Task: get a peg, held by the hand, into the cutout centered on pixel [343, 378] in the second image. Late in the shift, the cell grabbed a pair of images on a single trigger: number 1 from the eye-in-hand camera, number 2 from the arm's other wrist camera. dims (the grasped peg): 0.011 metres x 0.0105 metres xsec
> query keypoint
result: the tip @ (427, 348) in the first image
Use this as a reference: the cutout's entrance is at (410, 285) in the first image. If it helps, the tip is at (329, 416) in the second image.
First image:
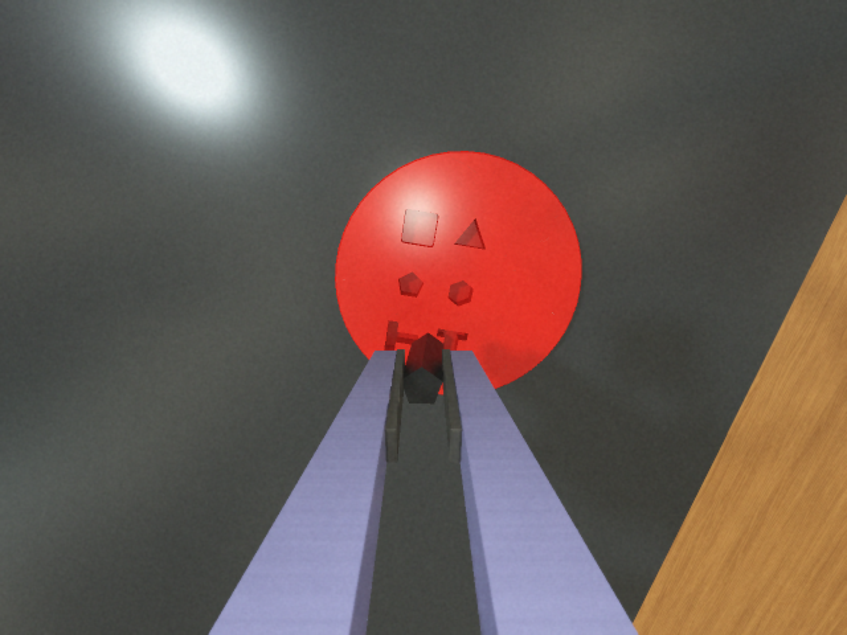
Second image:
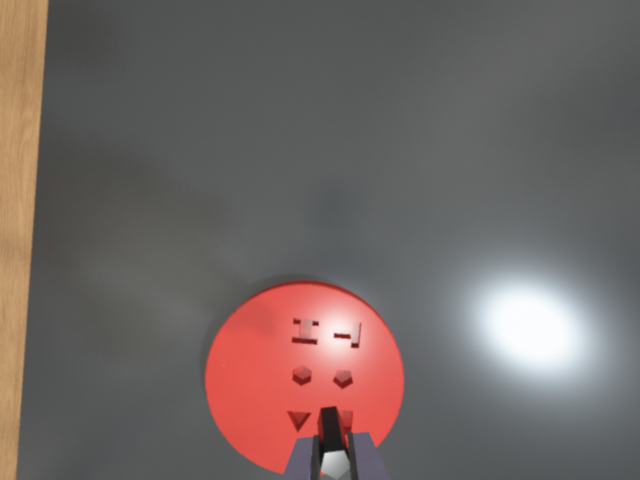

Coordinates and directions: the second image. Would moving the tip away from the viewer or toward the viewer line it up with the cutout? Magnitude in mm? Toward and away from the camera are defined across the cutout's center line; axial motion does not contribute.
10 mm away

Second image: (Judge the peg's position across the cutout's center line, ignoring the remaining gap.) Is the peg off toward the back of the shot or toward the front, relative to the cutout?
Toward the front

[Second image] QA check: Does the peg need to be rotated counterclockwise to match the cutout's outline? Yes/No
No

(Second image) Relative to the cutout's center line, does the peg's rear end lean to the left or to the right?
right

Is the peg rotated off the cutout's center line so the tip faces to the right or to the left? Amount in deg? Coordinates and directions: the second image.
5° left

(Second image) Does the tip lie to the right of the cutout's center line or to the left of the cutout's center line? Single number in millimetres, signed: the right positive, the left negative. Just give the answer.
-8

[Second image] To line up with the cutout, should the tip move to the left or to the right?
right

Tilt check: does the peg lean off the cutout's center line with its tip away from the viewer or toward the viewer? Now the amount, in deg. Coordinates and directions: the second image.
0°
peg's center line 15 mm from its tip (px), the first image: (425, 365)
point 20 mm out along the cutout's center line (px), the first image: (409, 294)
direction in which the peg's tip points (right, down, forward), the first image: [0.07, -0.26, 0.96]
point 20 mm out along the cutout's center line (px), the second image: (344, 396)
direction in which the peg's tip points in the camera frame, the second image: [-0.08, -0.08, 0.99]
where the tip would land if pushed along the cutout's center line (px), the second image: (329, 362)
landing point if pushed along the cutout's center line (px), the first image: (425, 307)
